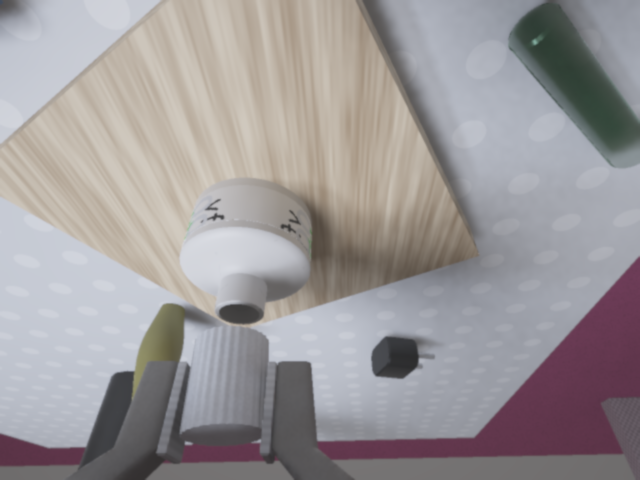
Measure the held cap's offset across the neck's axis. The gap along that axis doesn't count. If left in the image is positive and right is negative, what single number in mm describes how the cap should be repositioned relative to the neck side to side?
-0.6 mm
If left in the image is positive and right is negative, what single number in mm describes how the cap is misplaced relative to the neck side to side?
+0.6 mm
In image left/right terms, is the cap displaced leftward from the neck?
Yes
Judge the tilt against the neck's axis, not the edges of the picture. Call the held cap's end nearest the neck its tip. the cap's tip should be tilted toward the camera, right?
yes
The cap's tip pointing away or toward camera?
away
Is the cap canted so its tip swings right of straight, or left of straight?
Left
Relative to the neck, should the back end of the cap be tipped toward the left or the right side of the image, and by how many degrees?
Toward the left side, 3.5 degrees
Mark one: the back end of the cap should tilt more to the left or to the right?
left
